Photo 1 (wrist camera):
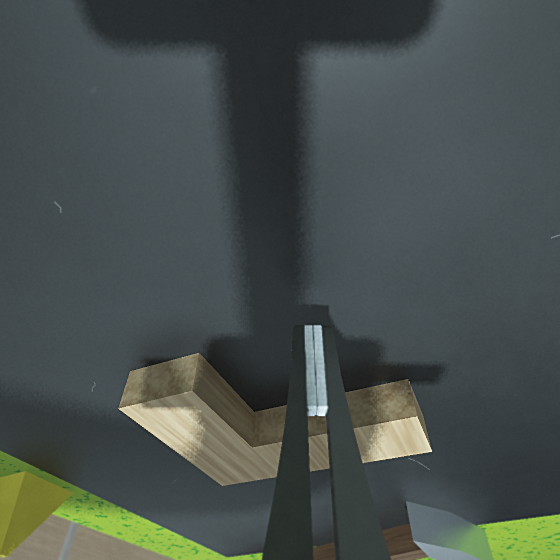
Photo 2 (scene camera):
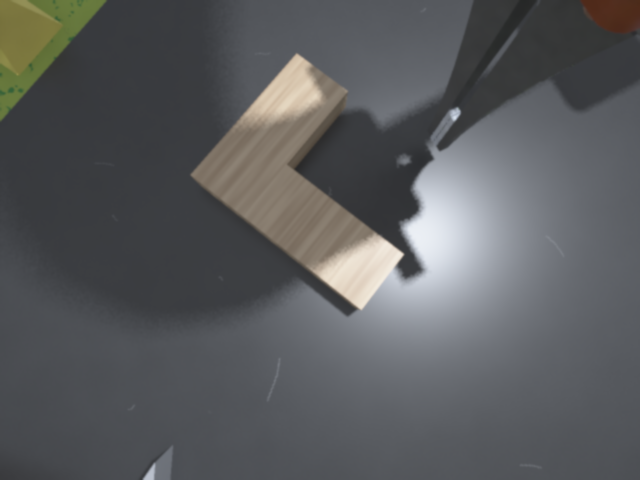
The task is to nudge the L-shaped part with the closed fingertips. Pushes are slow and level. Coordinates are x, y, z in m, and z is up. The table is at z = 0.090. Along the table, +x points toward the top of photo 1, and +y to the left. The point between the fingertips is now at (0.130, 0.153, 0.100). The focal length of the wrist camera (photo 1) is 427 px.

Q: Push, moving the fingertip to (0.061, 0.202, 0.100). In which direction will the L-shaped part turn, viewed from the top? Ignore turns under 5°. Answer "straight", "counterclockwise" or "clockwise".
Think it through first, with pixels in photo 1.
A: The push goes from (312, 329) to (181, 436).
In photo 1, it goes mostly left.
The center of mass is at (271, 429). Projected to the push's height, it's at (271, 435).
The push's line passes above the center of mass.
Pushing left, above the center of mass, turns it counterclockwise.
Answer: counterclockwise
